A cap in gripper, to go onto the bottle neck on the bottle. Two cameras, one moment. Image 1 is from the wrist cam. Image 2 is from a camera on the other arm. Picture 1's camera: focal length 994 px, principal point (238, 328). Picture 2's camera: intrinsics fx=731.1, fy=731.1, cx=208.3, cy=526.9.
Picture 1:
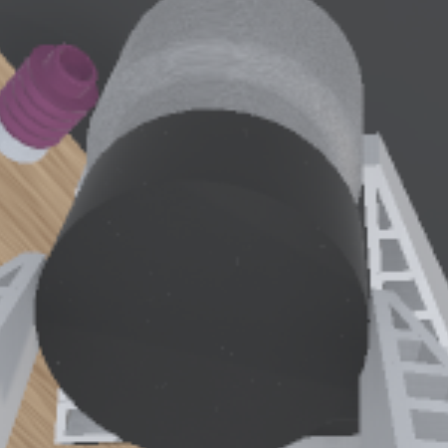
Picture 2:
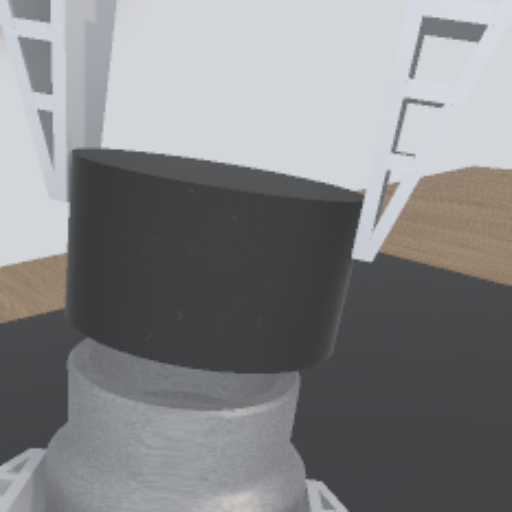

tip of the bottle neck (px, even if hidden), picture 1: (209, 232)
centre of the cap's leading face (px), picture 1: (216, 247)
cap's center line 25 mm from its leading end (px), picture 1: (203, 321)
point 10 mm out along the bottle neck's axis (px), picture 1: (202, 261)
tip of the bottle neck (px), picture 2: (185, 361)
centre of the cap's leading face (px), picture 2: (200, 327)
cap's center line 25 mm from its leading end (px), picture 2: (218, 195)
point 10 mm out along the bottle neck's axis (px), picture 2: (189, 314)
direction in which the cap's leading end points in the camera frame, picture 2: [-0.14, 0.86, 0.50]
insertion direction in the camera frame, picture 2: [-0.10, 0.82, 0.56]
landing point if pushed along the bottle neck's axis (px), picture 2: (197, 361)
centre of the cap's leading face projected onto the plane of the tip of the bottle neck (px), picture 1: (220, 227)

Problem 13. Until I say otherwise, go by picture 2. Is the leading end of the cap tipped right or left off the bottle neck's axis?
left

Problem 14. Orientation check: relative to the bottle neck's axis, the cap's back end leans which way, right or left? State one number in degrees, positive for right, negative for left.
2

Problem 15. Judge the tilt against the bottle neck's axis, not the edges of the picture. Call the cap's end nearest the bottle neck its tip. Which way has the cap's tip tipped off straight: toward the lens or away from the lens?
Toward the lens, by 4°.

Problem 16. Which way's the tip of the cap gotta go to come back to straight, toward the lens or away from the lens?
Away

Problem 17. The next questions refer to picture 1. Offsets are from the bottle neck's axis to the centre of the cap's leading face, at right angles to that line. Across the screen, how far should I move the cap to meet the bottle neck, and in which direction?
1.9 mm to the left

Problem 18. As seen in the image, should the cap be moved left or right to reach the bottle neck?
Left

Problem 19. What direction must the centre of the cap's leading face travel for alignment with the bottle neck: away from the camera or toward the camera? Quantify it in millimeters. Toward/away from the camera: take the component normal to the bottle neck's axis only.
away, 1.7 mm

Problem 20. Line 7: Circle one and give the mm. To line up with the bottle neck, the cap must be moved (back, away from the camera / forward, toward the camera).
Back, away from the camera, 1.7 mm
